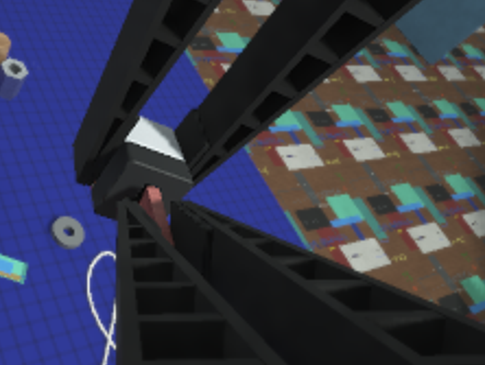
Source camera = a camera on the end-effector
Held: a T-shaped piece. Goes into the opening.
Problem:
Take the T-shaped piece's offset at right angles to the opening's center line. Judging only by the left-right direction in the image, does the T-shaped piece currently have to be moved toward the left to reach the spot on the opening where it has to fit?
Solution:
Yes

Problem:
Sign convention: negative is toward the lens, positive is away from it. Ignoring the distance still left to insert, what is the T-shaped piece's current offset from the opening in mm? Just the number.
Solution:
-2.4

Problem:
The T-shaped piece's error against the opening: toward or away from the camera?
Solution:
Toward

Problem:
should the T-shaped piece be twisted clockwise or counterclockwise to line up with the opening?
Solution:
clockwise
